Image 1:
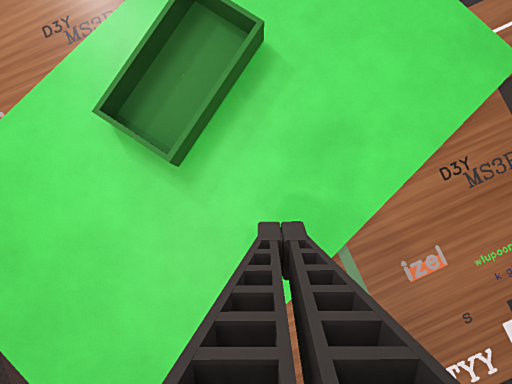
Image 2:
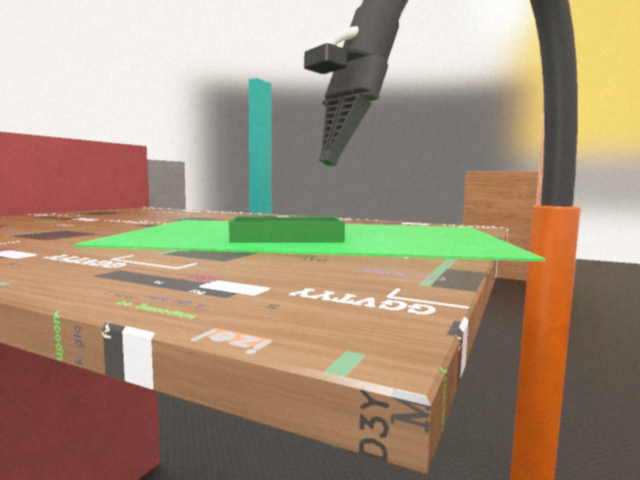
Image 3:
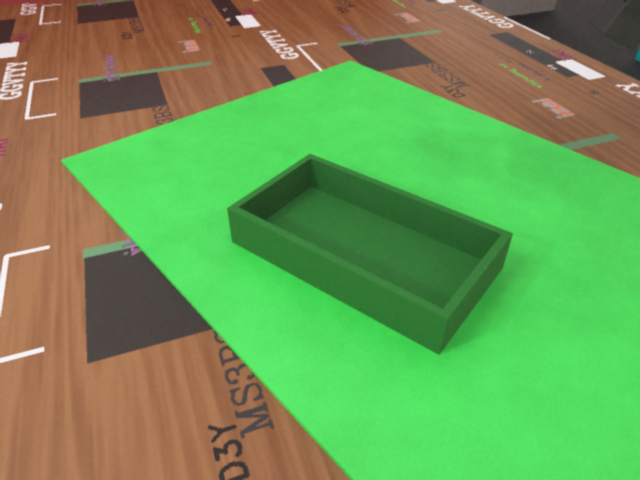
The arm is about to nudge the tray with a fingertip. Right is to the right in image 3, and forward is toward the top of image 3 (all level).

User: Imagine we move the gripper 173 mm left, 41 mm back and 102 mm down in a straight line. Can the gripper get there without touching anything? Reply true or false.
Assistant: false
